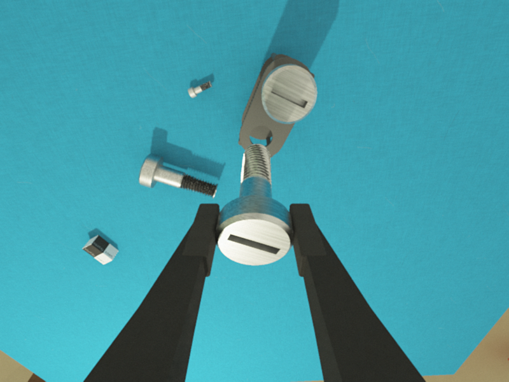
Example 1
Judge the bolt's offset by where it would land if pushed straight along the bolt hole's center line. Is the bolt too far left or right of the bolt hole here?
left
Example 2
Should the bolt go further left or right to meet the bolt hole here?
right
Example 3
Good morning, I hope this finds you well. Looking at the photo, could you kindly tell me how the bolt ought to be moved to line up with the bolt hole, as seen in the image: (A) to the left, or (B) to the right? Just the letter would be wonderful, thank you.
B
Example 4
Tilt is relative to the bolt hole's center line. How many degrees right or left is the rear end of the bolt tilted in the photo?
1.7° left.
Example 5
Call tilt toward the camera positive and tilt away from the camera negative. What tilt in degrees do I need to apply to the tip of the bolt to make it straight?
-6.5°
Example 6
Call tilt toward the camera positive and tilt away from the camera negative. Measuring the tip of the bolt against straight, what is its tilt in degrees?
+6.5°
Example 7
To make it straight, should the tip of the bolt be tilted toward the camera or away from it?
The tip should be tilted 6.5° away from the camera.
